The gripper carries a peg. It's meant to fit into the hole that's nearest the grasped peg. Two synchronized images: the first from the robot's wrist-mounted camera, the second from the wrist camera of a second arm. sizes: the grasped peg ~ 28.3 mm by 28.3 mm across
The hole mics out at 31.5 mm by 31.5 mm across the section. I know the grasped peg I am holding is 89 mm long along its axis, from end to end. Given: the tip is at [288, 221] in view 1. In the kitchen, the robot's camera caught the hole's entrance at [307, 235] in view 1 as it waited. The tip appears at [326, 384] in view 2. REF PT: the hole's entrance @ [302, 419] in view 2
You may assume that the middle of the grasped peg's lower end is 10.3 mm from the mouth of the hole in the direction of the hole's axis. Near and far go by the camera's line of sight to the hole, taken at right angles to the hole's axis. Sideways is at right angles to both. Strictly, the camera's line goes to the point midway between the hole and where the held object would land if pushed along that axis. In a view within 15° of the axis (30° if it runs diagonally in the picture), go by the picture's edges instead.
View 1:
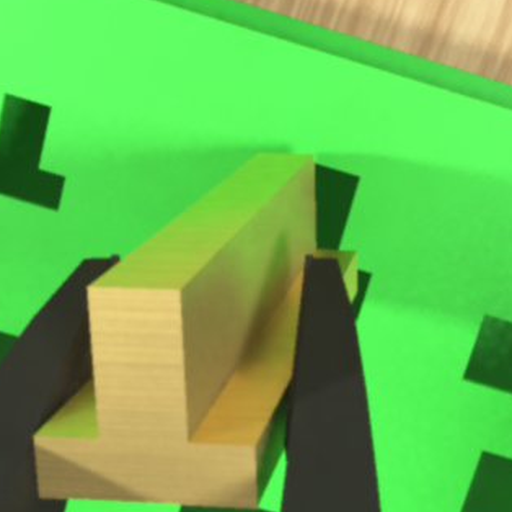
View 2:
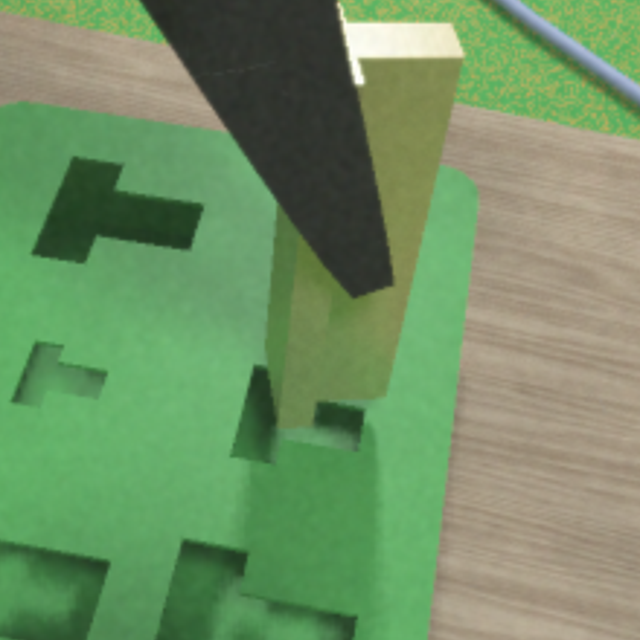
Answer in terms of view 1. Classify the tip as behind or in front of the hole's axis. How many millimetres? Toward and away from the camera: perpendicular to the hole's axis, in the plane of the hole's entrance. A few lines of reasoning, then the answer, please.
View 1: tip at [288, 221], hole at [307, 235]
View 2: tip at [326, 384], hole at [302, 419]
Let g be the gap along the axis, d the offset away from view 1's camera, and s the offset to the right in view 1
s ≈ -4.9 mm
In view 1 it looks -1.0 mm out along the axis: 0.3 g + 0.95 d + 0.03 s = -1.0
In view 2 it looks 9.5 mm out along the axis: 0.62 g + 0.16 d - 0.77 s = 9.5
Solving: g = 10.3 mm, d = -4.2 mm
So: in front, 4.2 mm
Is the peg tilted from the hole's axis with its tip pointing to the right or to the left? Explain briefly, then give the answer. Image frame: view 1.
Tip at [288, 221]
50 mm back along its center line: [224, 298]
If it were straight, that would be at [245, 306]
The difference has a component of 23.0 px to the left
At about 6.34 px/mm, that's 23.0 / 6.34 = 3.6 mm
Its tail end leans asin(3.6 / 50) = 4° that way, so its tip points to the right
So: right
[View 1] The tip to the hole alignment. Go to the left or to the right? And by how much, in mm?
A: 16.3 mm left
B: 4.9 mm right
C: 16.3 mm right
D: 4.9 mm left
B
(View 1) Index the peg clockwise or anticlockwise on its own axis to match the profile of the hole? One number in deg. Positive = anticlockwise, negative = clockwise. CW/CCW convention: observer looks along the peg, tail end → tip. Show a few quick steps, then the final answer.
Across its tip, its midline runs from [220, 220] to [356, 223]
Matched to the hole, that would run from [222, 200] to [353, 242]
So it's rolled about 17° anticlockwise
So: -17
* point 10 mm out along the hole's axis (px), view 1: [302, 248]
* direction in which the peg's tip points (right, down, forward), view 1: [0.09, -0.24, 0.97]
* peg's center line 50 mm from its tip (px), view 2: [353, 219]
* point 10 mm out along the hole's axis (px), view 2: [305, 394]
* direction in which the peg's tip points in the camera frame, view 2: [-0.05, 0.58, 0.82]
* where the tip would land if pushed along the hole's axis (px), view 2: [322, 409]
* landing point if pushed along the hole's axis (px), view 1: [294, 208]
